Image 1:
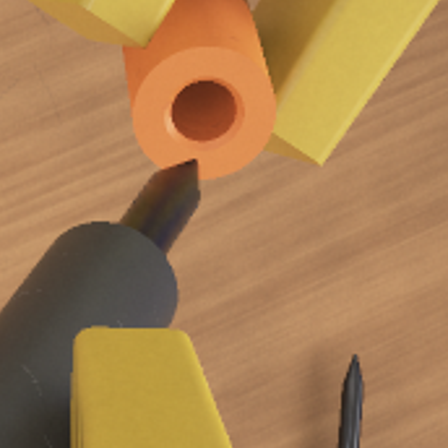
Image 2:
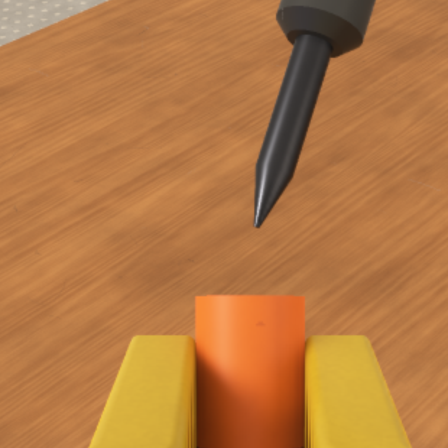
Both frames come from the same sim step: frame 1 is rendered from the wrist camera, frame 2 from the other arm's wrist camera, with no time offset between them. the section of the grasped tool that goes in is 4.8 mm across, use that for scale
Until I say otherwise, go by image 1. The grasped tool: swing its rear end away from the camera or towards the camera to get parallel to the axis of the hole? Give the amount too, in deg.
6.7° away
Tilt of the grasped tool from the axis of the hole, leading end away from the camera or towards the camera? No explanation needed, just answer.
away
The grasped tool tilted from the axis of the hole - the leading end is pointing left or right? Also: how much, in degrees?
18.7° right
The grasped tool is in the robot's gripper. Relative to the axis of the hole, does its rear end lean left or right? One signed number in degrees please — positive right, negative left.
-18.7
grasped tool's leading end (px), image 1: (194, 162)
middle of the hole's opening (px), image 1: (204, 114)
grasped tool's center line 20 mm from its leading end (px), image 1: (130, 255)
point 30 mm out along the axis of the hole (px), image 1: (237, 268)
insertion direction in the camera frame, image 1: [-0.01, -0.54, 0.84]
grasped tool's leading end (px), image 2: (256, 227)
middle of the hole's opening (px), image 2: (250, 296)
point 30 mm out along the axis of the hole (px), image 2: (250, 42)
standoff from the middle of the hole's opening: 8 mm
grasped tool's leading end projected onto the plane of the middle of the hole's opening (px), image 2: (256, 296)
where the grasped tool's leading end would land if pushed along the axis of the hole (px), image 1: (186, 123)
